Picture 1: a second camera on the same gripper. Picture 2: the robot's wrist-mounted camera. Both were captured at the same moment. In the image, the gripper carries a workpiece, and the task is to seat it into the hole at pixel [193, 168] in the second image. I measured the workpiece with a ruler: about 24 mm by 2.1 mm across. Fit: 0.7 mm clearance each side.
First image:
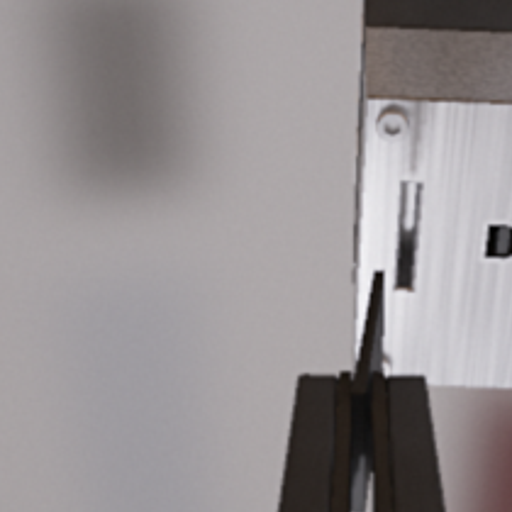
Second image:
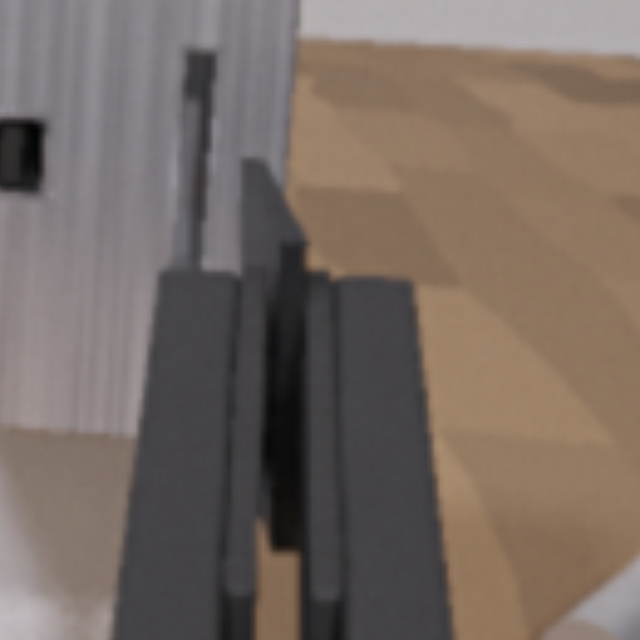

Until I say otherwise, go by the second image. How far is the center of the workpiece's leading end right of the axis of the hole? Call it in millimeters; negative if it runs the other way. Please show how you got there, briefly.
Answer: Leading end at (248, 289), hole at (193, 168)
Gap along the axis ≈ 35.9 mm
Pushed straight in, it lands at (251, 202)
Its miss has a component of 58.7 px right
Scale that way ≈ 9.3 px/mm
Offset = 58.7 / 9.3 = 6.3 mm
Final answer: 6.3

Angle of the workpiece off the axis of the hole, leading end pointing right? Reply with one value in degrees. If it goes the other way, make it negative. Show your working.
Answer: Leading end at (248, 289)
30 mm back along its center line: (286, 391)
If it were straight, that would be at (245, 393)
The difference has a component of 41.1 px right
At about 13.4 px/mm, that's 41.1 / 13.4 = 3.1 mm
Its rear end leans asin(3.1 / 30) = 6° that way, so its leading end points left
Final answer: -6

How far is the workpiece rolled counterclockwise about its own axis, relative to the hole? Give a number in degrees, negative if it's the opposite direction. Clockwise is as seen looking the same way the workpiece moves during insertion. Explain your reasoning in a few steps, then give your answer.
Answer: Across its leading end, its midline runs from (237, 289) to (260, 289)
Matched to the hole, that would run from (237, 288) to (260, 290)
So it's rolled about 2° counterclockwise
Final answer: 2

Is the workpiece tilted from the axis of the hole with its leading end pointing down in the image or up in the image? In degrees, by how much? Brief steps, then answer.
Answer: Leading end at (248, 289)
30 mm back along its center line: (286, 391)
If it were straight, that would be at (245, 393)
The difference has a component of 2.0 px up in the image
At about 12.84 px/mm, that's 2.0 / 12.84 = 0.2 mm
Its rear end leans asin(0.2 / 30) = 0° that way
Final answer: 0°

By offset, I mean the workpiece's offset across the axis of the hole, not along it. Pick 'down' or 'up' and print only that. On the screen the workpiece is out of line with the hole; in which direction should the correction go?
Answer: up
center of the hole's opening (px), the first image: (408, 238)
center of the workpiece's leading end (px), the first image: (378, 326)
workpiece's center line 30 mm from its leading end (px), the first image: (359, 446)
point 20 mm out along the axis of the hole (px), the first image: (411, 292)
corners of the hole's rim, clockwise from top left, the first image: (403, 183), (420, 184), (412, 289), (396, 288)
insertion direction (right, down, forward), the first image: [0.02, -0.50, 0.87]
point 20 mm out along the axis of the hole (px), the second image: (185, 209)
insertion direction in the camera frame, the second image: [0.08, -0.16, 0.98]
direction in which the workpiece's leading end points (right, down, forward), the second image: [-0.02, -0.16, 0.99]
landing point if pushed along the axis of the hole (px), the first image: (377, 223)
